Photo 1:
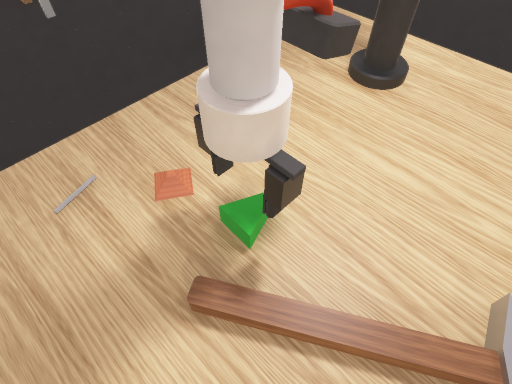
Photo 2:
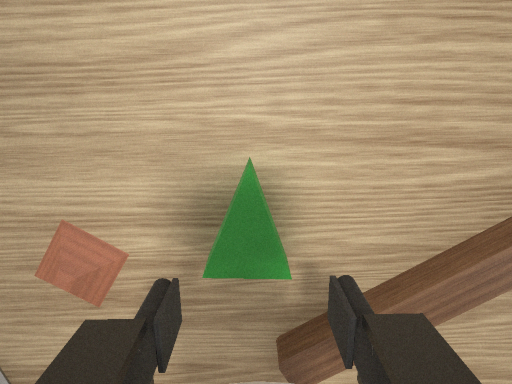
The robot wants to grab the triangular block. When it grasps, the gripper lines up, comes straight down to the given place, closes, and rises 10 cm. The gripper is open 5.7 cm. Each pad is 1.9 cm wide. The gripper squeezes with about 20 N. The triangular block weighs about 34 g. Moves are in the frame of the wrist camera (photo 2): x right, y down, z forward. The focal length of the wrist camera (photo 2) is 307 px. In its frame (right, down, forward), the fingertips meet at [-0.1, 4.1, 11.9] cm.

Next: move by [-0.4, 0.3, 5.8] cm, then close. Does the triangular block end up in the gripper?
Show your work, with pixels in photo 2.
Open fingertips: [198, 269] and [297, 268]
Their height above the table: 1.2 cm
Way in: clear.
The fingers overlap it by 1.5 cm from their tips.
Width at the pads: 4.7 cm
Once gripped, the pads press on it head-on.
Weight: about 34 g
Center of mass: [248, 233], 1.9 cm horizontally from the middle of where it's gripped
The pads can hold that.
Answer: Yes.
